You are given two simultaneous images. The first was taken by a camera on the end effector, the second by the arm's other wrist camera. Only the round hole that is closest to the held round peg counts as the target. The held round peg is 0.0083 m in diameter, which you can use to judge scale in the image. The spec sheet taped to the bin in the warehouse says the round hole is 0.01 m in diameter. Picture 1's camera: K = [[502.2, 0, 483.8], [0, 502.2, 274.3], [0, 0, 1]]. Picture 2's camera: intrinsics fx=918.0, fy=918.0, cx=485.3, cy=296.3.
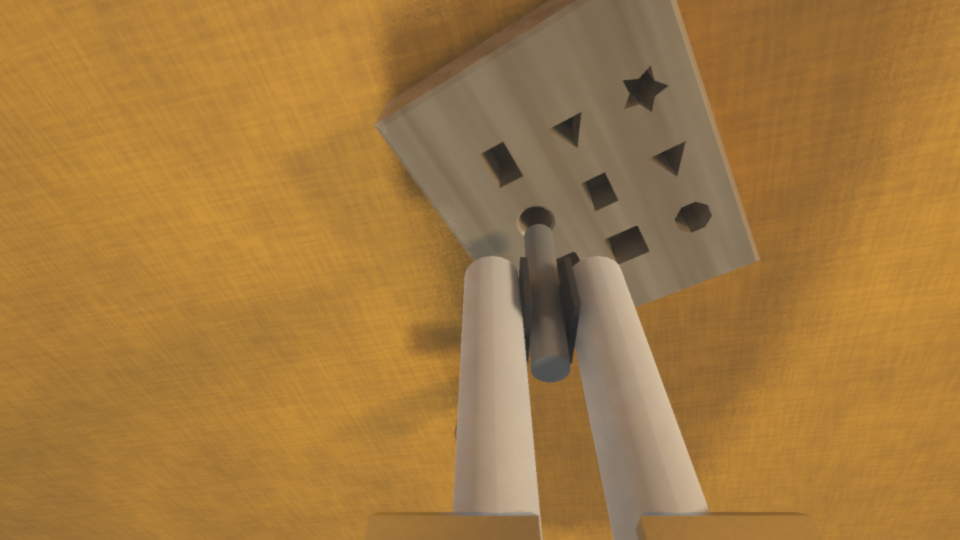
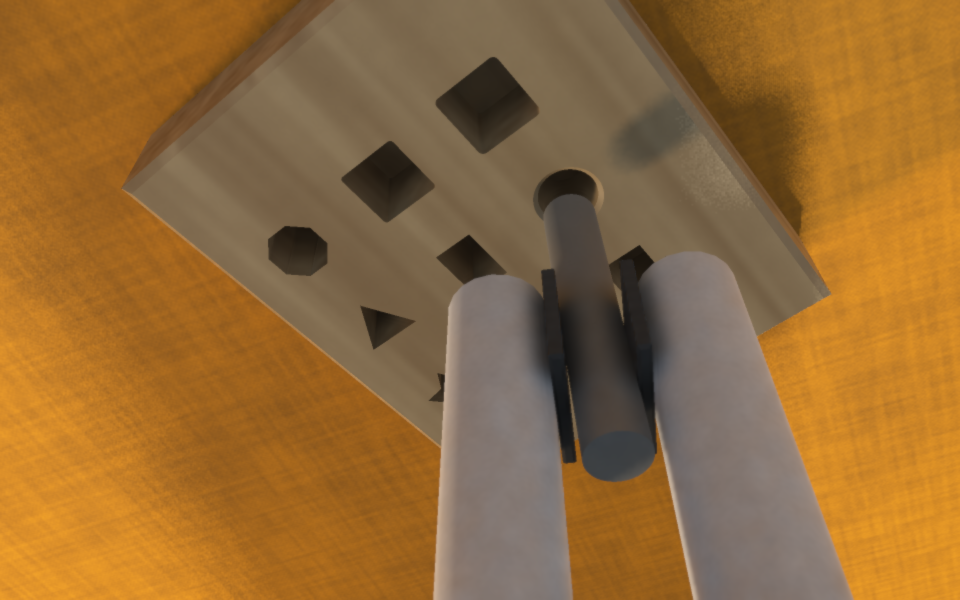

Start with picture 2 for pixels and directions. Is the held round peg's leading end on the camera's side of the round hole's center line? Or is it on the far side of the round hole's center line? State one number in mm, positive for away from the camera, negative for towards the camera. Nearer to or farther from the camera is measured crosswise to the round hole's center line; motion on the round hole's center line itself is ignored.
-0.7

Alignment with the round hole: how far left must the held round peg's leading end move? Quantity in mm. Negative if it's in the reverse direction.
-0.5

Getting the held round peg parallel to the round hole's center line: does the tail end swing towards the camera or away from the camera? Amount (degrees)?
0°

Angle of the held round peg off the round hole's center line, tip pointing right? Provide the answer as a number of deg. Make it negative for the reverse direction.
0
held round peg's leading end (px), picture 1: (538, 236)
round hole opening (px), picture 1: (535, 222)
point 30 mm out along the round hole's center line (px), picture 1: (541, 284)
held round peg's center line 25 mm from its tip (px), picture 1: (543, 290)
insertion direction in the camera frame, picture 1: [0.04, -0.60, 0.80]
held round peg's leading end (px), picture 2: (569, 216)
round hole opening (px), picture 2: (568, 198)
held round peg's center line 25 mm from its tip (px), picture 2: (589, 314)
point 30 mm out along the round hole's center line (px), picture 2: (591, 310)
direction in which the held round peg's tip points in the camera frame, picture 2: [-0.04, -0.60, 0.80]
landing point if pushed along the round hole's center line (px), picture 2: (565, 195)
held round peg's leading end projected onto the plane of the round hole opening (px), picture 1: (537, 224)

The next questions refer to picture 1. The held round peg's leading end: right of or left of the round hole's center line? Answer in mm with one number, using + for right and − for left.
0.4
